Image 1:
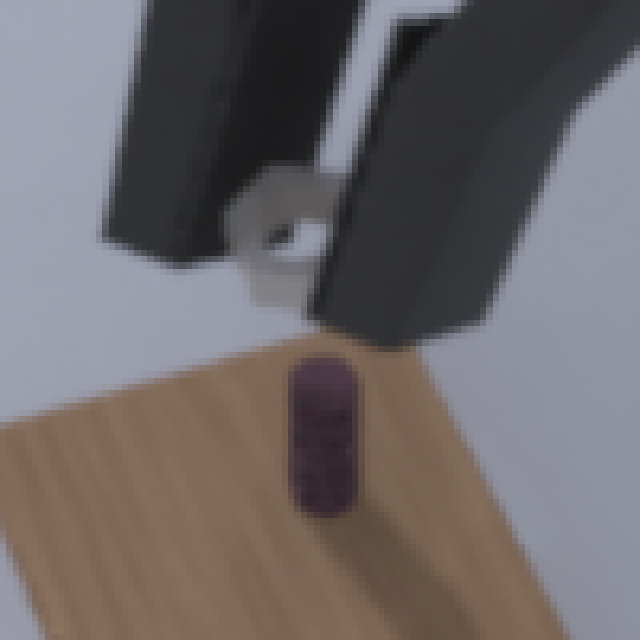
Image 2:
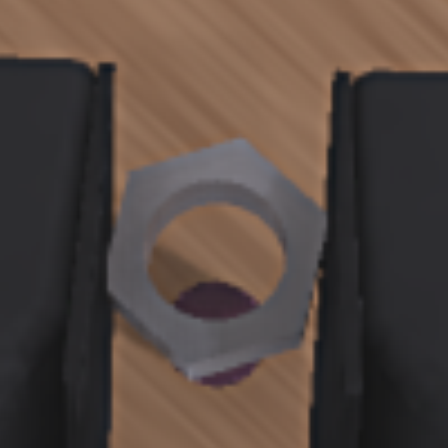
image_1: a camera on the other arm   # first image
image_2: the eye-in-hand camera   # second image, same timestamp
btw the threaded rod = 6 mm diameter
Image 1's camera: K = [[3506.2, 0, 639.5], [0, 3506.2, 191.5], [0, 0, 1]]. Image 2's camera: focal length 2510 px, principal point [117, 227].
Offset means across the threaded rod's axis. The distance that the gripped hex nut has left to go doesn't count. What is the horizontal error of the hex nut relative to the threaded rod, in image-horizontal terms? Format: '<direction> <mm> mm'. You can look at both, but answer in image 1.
left 1.4 mm
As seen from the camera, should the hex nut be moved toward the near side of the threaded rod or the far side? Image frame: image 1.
far
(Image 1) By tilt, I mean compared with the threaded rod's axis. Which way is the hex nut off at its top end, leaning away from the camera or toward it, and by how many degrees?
Toward the camera, 8.9°
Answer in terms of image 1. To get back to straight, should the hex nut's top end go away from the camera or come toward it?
Away
